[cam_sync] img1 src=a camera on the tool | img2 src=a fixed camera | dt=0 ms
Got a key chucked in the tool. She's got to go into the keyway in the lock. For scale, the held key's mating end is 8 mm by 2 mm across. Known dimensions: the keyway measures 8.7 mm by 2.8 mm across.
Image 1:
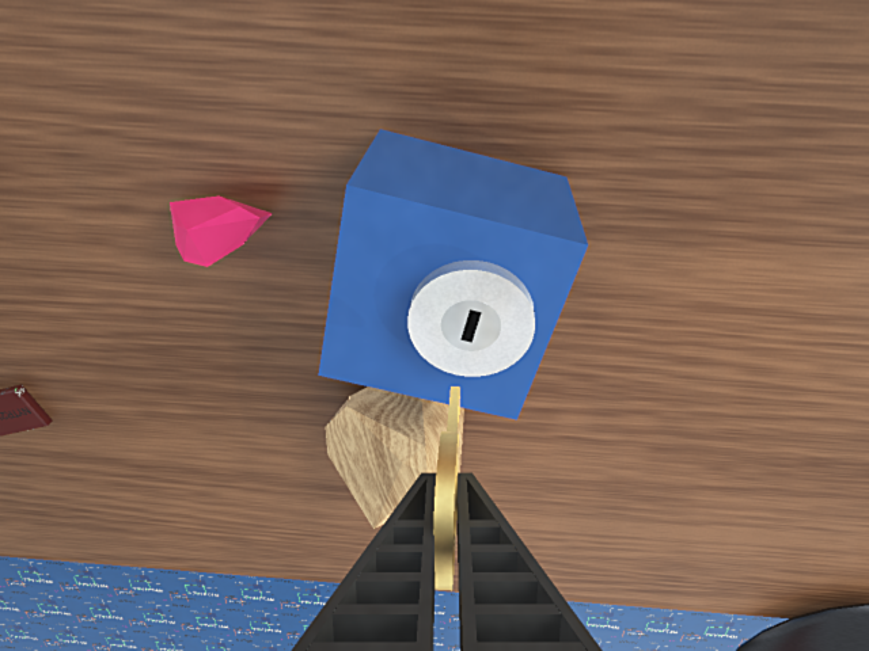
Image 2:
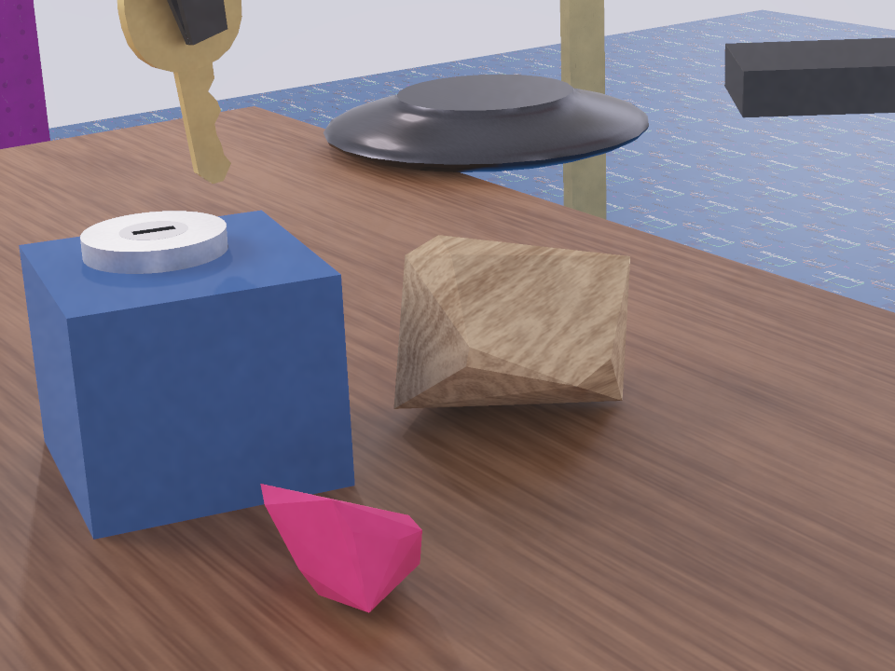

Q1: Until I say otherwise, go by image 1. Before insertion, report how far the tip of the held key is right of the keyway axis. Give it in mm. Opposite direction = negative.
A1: -2.4

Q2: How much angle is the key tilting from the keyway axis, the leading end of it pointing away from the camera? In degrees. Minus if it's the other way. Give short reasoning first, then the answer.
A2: If it were straight, the key would be seen about 40° from end-on
It's seen about 33° from end-on
Its rear end leans 40 - 33 = 7° toward the camera, so its leading end points away from the camera
Answer: 7

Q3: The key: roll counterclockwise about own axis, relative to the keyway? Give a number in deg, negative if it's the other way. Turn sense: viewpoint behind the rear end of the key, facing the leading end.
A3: 13

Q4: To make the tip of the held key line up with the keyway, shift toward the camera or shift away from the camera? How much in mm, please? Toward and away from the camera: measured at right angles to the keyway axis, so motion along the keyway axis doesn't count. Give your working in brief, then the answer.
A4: Image 1: leading end at [455, 394], keyway at [470, 326]
Image 2: leading end at [216, 181], keyway at [153, 230]
Let g be the gap along the axis, d the offset away from image 1's camera, and s the offset to the right in image 1
s ≈ -2.4 mm
In image 1 it looks 15.9 mm out along the axis: 0.55 g + 0.84 d + 0.01 s = 15.9
In image 2 it looks 8.8 mm out along the axis: 0.96 g + 0.1 d + 0.25 s = 8.8
Solving: g = 8.4 mm, d = 13.5 mm
Answer: toward, 13.5 mm
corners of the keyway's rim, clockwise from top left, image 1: [469, 309], [481, 312], [472, 342], [460, 339]
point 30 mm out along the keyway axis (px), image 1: [466, 413]
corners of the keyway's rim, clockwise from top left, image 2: [130, 231], [173, 225], [176, 229], [133, 235]
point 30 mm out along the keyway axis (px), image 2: [138, 84]
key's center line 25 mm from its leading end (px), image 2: [192, 62]
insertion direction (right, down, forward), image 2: [0.04, 0.94, 0.34]
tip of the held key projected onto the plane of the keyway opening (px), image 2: [219, 220]
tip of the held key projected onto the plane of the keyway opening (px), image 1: [457, 372]

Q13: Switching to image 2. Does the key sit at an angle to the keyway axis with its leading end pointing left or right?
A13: right

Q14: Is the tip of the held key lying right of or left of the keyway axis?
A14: right

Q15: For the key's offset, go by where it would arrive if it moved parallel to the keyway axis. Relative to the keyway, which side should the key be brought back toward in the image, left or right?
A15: Left
